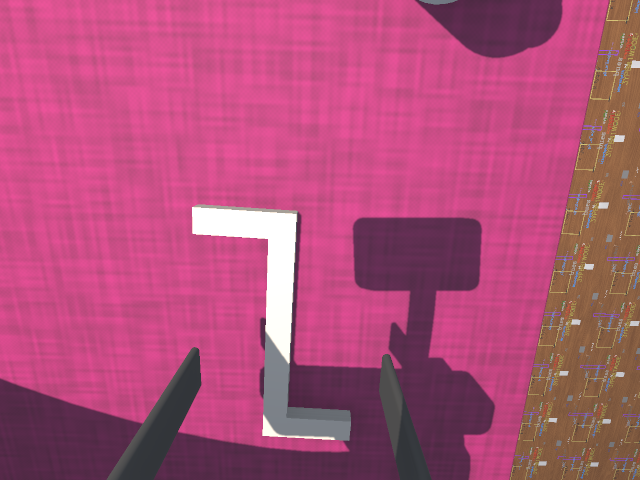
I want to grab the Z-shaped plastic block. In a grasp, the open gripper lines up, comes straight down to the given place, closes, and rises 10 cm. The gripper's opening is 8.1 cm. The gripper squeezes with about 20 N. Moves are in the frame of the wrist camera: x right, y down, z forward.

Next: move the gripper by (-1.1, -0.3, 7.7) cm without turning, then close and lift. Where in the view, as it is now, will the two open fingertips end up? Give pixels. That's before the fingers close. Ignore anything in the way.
(224, 319) and (344, 323)

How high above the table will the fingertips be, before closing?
0.4 cm

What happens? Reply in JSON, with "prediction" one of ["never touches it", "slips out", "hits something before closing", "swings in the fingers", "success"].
{"prediction": "success"}

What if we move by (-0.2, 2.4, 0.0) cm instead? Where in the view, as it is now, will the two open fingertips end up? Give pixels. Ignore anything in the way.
(197, 420) and (376, 426)

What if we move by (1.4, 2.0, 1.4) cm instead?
(238, 397) and (403, 403)

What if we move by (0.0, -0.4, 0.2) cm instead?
(202, 355) and (379, 362)

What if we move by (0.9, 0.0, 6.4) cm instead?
(250, 329) and (376, 334)

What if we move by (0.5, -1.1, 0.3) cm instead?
(214, 339) and (389, 346)

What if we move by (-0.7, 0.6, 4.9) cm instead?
(218, 346) and (354, 351)

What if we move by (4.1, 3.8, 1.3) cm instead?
(293, 435) and (458, 440)
